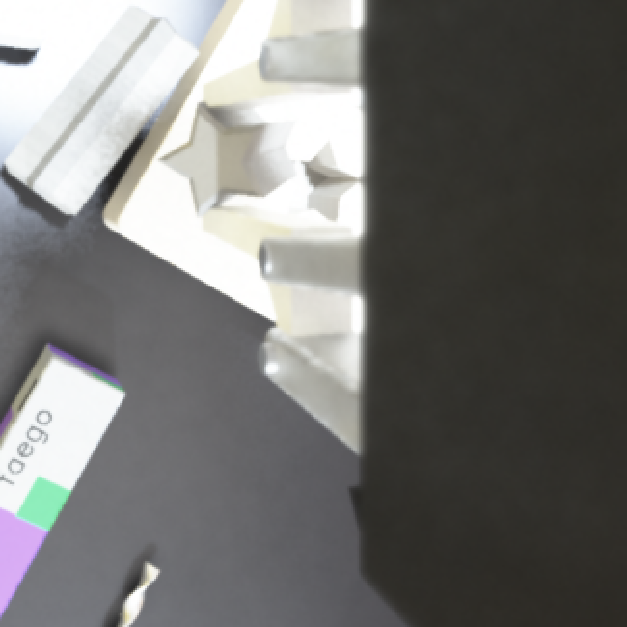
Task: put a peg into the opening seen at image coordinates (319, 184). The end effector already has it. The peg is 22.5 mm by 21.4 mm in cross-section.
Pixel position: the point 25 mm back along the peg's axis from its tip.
(242, 152)

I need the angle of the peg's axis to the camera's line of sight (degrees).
10°

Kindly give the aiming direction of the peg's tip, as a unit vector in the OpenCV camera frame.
[0.19, -0.06, 0.98]

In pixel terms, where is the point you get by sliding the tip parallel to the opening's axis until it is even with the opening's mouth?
(255, 146)

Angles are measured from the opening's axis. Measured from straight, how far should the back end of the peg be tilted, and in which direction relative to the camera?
28°, away from the camera

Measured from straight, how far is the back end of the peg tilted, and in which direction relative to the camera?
28°, toward the camera

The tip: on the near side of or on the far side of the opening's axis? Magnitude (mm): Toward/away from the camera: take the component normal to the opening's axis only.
near side, 18.2 mm

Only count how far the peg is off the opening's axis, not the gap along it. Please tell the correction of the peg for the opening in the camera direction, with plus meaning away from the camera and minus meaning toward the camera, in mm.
+18.2 mm

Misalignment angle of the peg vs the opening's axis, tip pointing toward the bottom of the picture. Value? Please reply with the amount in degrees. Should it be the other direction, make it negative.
-5

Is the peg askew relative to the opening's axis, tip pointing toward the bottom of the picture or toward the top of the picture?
up

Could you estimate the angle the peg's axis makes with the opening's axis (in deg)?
28°
